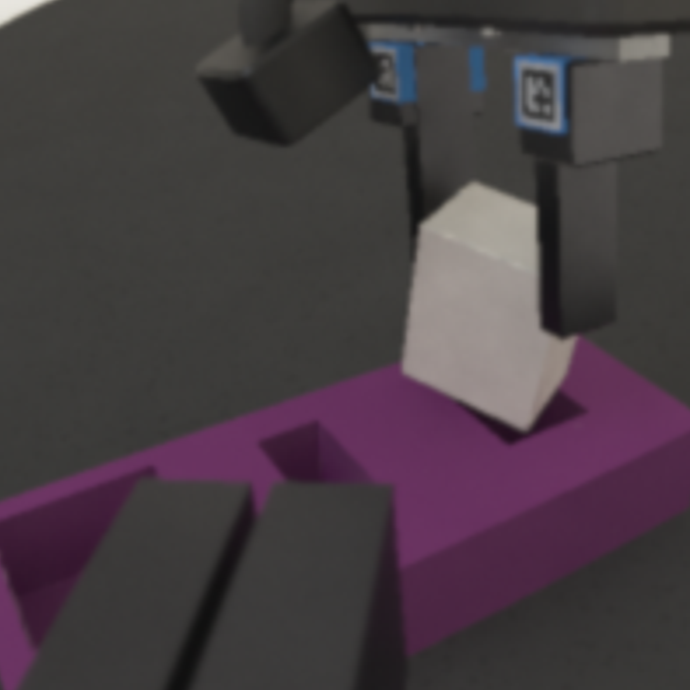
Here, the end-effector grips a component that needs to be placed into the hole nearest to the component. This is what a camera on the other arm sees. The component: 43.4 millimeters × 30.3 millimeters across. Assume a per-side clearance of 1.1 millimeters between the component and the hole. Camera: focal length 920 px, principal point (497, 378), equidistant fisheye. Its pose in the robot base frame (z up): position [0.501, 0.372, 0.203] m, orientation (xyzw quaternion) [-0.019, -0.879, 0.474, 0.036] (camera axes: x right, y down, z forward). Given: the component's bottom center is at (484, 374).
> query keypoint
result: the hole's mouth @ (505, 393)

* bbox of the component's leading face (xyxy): [404, 325, 562, 429]
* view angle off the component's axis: 47.8 degrees
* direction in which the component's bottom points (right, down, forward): [-0.16, 0.72, 0.67]
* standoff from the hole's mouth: 7.2 mm
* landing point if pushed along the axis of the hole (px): (483, 393)
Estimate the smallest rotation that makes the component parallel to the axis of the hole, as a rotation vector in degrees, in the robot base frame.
[10, 6, 0]
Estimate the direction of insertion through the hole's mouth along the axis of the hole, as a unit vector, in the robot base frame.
[0.00, 0.00, -1.00]
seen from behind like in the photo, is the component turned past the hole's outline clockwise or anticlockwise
anticlockwise
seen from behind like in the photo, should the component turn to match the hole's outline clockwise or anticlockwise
clockwise
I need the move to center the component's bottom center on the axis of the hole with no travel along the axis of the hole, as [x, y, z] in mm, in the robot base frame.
[-7.0, 0.0, 0.0]
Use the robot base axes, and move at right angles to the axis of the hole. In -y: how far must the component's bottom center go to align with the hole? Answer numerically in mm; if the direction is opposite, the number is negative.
0.0
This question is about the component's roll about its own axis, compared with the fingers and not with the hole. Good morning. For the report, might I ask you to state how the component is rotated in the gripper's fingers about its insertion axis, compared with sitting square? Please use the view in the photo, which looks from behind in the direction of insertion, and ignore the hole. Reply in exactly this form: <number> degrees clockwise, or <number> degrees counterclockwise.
27.7 degrees counterclockwise
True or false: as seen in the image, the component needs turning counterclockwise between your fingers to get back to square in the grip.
False
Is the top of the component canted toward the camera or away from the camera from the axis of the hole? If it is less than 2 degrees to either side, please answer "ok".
toward
